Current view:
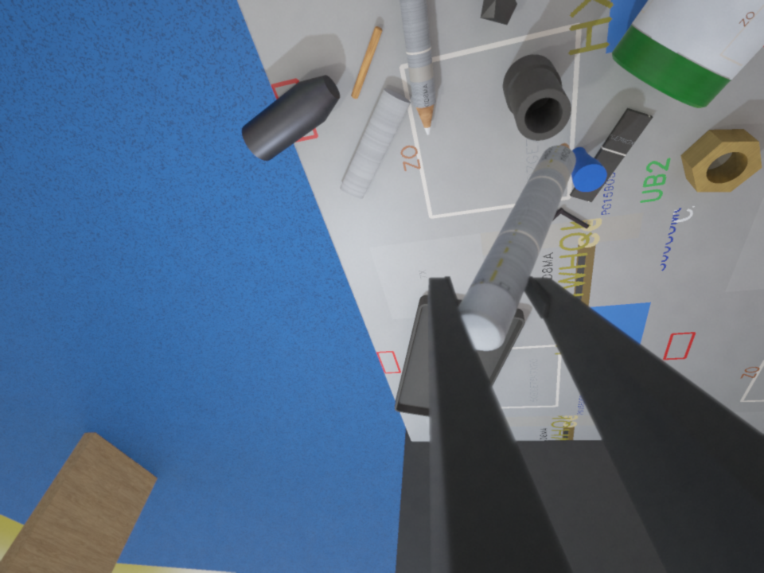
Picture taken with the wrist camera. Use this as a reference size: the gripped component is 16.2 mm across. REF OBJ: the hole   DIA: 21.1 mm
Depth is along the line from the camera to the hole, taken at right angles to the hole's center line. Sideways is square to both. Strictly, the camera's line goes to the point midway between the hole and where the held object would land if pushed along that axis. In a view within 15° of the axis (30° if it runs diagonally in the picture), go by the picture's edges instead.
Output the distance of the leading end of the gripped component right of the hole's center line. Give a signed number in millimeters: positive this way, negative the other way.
4.8
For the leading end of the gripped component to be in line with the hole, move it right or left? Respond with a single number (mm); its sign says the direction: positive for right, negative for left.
-4.8
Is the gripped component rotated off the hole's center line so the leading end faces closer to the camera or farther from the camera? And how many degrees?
14 deg farther
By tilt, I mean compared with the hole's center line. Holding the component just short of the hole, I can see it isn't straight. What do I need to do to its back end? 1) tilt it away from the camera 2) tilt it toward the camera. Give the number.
1
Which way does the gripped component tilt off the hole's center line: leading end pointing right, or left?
Right
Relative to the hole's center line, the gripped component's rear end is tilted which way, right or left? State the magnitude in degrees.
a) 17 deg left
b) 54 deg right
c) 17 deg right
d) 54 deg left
a
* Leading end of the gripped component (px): (566, 143)
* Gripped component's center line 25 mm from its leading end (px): (556, 162)
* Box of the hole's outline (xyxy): [524, 97, 562, 133]
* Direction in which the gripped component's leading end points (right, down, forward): [0.47, -0.60, 0.65]
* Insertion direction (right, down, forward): [0.12, -0.68, 0.72]
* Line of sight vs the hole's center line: 25 deg
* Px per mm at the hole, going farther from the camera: 1.6
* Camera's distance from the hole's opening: 28.4 cm
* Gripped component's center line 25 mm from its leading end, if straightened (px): (577, 166)
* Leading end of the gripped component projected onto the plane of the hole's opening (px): (553, 116)
